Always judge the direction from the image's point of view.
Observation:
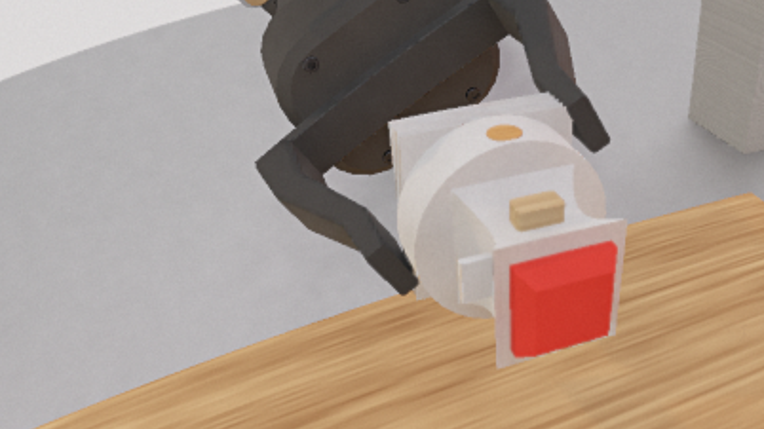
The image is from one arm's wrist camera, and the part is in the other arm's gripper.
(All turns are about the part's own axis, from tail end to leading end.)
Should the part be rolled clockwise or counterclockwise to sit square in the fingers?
counterclockwise
